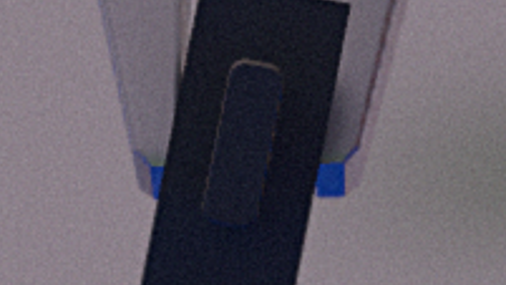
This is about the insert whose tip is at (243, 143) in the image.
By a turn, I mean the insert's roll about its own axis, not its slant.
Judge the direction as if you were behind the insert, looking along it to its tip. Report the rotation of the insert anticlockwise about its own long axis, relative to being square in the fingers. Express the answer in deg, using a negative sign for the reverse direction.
11.8
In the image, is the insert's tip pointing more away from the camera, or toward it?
toward
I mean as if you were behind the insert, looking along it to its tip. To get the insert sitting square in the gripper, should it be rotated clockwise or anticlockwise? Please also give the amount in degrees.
11.8 degrees clockwise
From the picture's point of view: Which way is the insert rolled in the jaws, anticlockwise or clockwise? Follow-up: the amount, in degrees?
11.8 degrees clockwise
